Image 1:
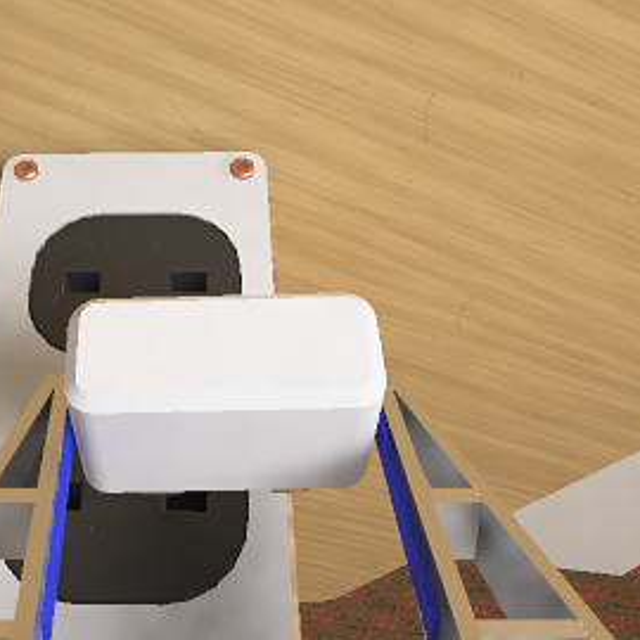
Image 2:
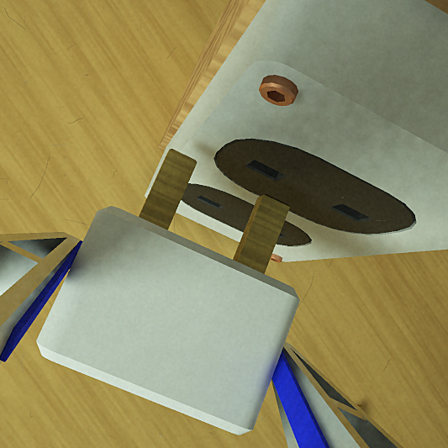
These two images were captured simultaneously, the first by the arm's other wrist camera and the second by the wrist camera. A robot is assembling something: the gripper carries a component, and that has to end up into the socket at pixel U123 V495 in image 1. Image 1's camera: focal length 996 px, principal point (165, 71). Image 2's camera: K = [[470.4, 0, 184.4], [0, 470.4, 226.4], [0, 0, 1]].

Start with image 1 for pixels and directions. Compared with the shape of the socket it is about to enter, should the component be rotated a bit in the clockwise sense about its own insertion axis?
Yes
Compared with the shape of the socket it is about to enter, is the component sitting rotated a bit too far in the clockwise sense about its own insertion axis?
No
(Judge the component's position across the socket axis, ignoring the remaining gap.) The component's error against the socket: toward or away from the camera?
Toward
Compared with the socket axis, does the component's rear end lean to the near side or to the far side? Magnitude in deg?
0.0 degrees
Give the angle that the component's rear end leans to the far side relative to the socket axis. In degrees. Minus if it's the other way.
0.0
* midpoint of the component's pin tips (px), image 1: (224, 483)
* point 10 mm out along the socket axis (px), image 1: (118, 471)
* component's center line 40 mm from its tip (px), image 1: (222, 367)
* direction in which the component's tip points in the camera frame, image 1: [0.05, 0.71, 0.71]
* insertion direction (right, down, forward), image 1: [0.05, 0.71, 0.71]
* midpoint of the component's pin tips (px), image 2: (229, 178)
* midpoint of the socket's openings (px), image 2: (308, 192)
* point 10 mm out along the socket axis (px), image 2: (293, 233)
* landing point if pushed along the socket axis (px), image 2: (238, 157)
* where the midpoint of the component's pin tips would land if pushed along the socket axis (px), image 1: (224, 495)
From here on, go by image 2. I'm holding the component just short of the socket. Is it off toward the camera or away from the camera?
It's off toward the camera.
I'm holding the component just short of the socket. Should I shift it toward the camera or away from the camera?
I should shift it away from the camera.
